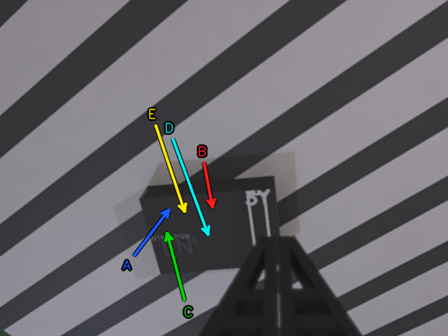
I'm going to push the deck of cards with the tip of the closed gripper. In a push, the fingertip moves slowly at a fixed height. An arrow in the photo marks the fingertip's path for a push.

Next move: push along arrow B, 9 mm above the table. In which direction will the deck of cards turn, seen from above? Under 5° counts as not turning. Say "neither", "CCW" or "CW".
neither

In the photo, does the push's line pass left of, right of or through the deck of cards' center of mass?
Through it

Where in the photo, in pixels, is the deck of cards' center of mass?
[216, 226]

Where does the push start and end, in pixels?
From [204, 163] to [212, 206]
